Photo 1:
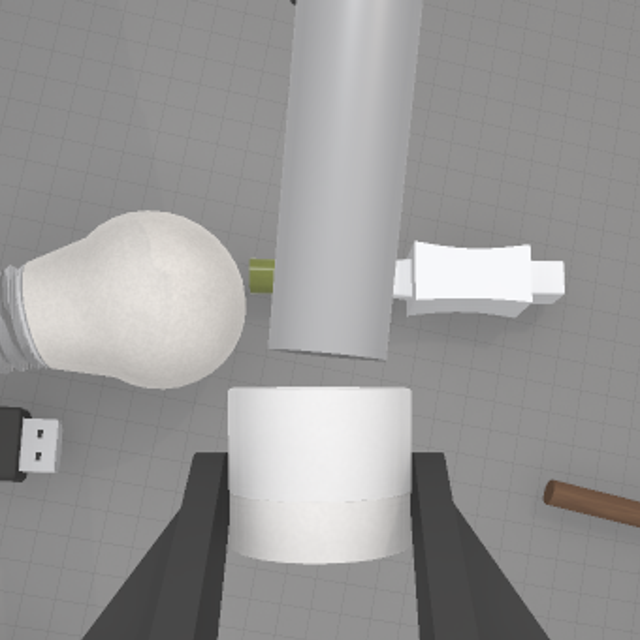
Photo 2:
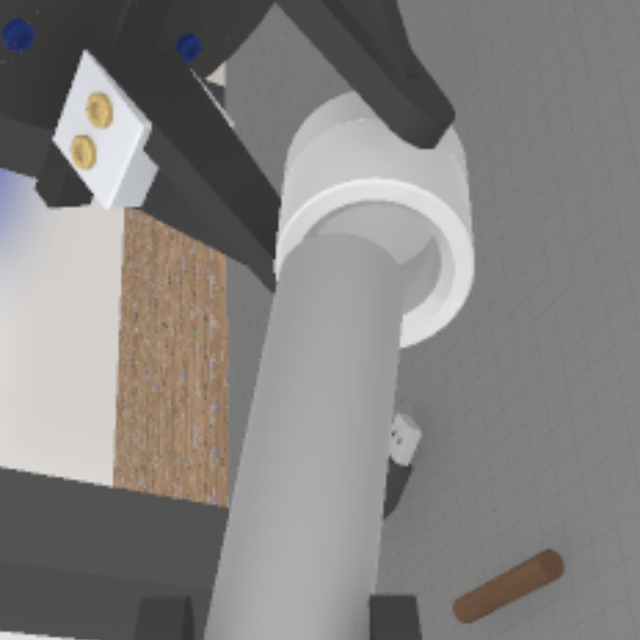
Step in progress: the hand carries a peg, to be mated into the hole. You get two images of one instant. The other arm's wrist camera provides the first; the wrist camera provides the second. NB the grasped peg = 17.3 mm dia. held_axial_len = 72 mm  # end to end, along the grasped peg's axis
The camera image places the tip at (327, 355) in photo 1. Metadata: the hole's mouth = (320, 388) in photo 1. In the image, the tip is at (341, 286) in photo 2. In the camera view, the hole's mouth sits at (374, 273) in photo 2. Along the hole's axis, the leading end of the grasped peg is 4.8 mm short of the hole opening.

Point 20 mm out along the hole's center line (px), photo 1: (319, 255)
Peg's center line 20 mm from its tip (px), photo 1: (340, 214)
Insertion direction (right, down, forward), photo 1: [0.00, 1.00, 0.09]
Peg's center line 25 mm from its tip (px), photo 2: (320, 423)
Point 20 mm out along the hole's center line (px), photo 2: (373, 368)
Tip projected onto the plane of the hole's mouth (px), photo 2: (342, 265)
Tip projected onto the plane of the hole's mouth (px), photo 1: (327, 388)
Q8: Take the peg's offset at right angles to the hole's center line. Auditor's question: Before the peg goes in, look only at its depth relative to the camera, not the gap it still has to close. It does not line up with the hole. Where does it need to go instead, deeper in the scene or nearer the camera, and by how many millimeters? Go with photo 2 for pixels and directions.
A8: Deeper in the scene, 1.1 mm
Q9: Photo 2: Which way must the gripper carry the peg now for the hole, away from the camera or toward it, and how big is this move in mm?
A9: Away from the camera, 1.1 mm.
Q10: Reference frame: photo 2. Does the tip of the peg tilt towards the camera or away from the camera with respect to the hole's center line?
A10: Towards
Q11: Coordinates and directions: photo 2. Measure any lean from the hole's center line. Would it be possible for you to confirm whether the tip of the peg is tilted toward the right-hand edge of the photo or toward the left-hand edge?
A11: It is tilted toward the right-hand edge.
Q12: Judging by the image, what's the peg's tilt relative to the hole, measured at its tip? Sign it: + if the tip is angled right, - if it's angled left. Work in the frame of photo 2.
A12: 4.2°
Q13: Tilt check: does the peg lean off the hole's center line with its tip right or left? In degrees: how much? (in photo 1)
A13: 5.5 degrees left
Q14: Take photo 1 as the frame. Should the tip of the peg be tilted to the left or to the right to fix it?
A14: The tip should be tilted to the right.
